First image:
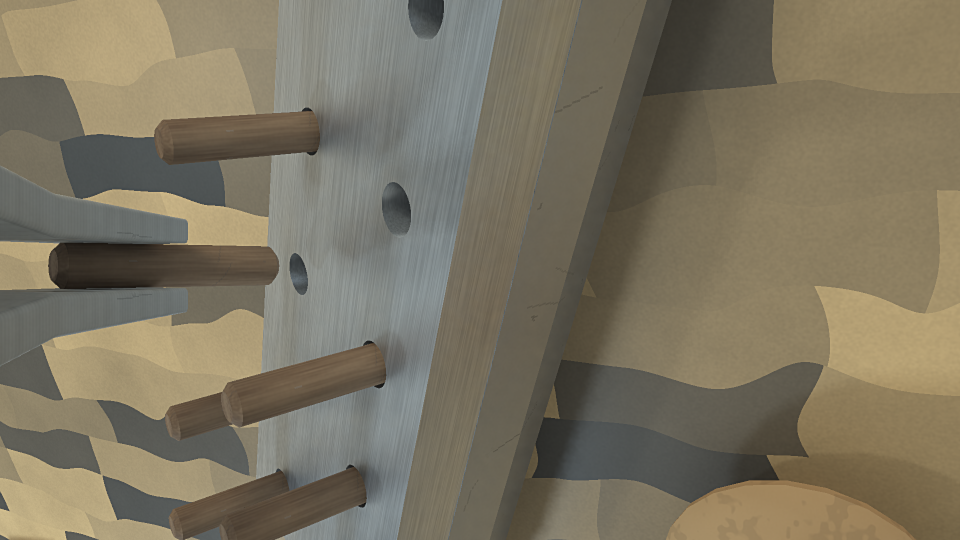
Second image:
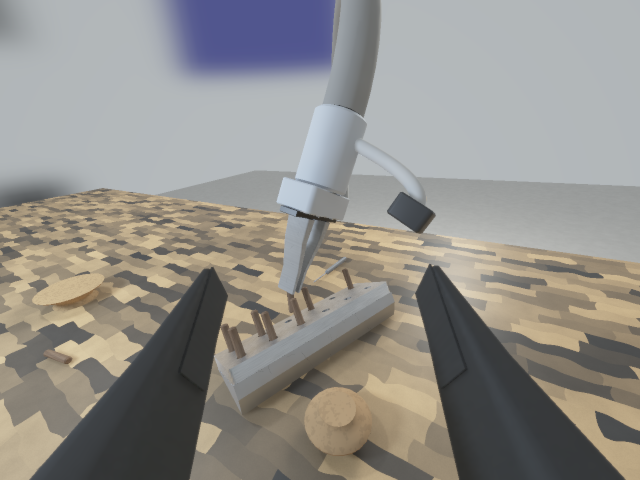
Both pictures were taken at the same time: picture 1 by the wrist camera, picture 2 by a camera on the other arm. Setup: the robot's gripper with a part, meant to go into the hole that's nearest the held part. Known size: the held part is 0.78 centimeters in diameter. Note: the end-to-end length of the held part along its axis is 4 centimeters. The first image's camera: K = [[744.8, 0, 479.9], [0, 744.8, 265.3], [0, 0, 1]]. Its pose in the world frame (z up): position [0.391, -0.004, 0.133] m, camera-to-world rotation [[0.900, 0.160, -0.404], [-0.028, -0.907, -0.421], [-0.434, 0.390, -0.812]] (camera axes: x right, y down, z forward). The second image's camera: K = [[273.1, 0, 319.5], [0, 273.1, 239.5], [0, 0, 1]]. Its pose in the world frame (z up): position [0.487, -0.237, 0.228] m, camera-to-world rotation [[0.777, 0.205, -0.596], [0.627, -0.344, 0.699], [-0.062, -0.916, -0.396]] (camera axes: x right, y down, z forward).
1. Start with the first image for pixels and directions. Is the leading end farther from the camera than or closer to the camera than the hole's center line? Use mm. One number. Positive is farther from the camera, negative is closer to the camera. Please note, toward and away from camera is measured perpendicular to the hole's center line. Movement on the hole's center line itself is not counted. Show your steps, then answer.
The first image: leading end at (272, 265), hole at (298, 274)
The second image: leading end at (292, 312), hole at (288, 321)
Let g be the gap along the axis, d the offset away from the first image's camera, and s the offset downward in the first image
s ≈ -2.7 mm
In the first image it looks 4.7 mm out along the axis: 0.93 g + 0.38 d = 4.7
In the second image it looks 7.8 mm across the axis (right is positive): -0.83 d - 0.56 s = 7.8
Solving: g = 8.1 mm, d = -7.6 mm
Final answer: -7.6
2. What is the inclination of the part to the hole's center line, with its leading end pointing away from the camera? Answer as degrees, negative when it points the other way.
10
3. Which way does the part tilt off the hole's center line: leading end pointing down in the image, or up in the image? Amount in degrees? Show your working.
Leading end at (272, 265)
30 mm back along its center line: (116, 265)
If it were straight, that would be at (111, 295)
The difference has a component of 27.8 px up in the image
At about 5.72 px/mm, that's 27.8 / 5.72 = 4.9 mm
Its back end leans asin(4.9 / 30) = 9° that way, so its leading end points down in the image
Final answer: down, 9°
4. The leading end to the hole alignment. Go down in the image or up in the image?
down
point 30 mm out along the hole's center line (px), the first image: (153, 302)
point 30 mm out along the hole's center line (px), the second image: (279, 296)
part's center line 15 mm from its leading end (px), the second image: (290, 299)
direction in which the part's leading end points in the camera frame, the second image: [0.12, 0.99, -0.08]
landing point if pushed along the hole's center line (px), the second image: (294, 319)
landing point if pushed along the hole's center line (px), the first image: (309, 258)
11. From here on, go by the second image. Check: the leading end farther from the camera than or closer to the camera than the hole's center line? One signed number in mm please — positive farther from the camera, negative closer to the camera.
-1.8
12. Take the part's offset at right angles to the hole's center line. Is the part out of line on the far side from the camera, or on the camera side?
On the camera side, 1.8 mm.
